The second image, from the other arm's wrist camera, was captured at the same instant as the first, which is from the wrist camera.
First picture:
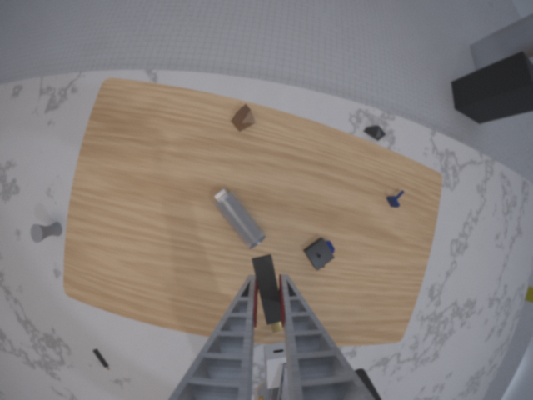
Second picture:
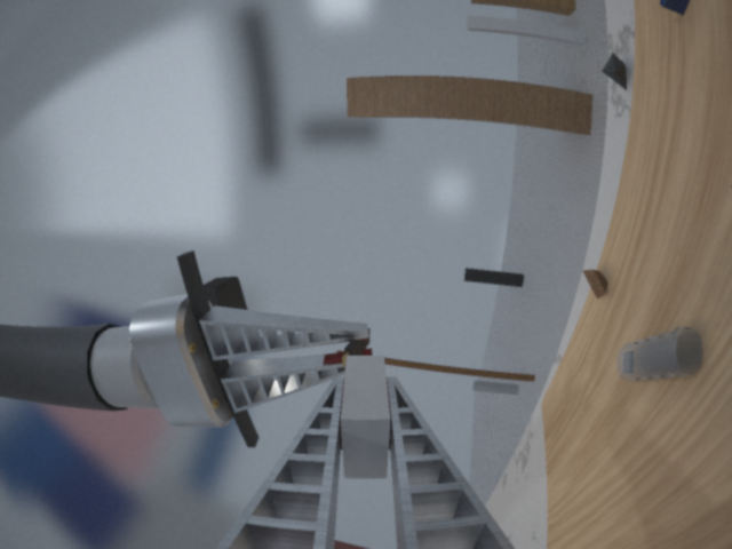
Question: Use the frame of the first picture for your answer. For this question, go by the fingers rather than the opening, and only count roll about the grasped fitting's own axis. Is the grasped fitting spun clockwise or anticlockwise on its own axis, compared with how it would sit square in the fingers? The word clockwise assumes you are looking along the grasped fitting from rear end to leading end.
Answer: anticlockwise
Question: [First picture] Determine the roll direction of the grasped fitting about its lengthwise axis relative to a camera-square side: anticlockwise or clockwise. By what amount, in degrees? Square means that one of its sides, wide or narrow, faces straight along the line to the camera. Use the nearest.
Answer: Can't tell exactly from this view: somewhere between 13° clockwise and 21° anticlockwise. I'd look again from closer, or from another side.
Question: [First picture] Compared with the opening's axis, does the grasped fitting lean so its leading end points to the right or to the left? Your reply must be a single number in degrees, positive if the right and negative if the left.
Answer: +11
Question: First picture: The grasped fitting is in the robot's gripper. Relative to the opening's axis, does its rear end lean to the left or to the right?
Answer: left
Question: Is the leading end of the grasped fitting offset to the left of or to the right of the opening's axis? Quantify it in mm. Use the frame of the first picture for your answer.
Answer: 0.7 mm left
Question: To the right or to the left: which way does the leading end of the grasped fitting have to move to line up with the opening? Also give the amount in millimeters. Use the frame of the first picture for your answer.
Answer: 0.7 mm right
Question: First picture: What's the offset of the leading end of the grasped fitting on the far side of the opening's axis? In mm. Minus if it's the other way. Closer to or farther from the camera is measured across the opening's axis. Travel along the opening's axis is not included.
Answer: -9.2
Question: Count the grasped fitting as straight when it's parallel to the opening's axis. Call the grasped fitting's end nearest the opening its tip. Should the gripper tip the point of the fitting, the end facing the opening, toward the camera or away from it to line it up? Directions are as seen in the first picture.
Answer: Away from it
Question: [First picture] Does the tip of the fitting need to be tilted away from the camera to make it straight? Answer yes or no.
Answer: yes
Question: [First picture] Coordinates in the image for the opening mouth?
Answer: (278, 351)
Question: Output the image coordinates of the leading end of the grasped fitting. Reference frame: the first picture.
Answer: (277, 331)
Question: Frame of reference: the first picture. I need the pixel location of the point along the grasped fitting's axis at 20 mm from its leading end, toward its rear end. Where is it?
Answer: (269, 294)
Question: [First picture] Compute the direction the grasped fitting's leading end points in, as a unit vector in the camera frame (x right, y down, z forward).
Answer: [0.19, 0.98, 0.05]
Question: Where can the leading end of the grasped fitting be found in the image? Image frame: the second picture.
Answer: (343, 361)
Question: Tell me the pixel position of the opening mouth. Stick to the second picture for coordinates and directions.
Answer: (364, 394)
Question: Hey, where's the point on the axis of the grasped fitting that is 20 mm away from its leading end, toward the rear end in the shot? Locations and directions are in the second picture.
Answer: (357, 346)
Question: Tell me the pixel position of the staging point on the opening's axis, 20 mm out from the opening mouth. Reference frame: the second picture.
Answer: (364, 365)
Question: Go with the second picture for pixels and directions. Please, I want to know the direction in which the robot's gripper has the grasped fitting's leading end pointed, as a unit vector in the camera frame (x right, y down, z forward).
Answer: [-0.26, 0.15, -0.95]
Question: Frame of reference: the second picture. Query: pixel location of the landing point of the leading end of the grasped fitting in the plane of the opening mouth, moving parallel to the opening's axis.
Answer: (339, 399)
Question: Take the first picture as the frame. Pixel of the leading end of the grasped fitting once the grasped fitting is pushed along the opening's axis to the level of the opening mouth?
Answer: (276, 363)
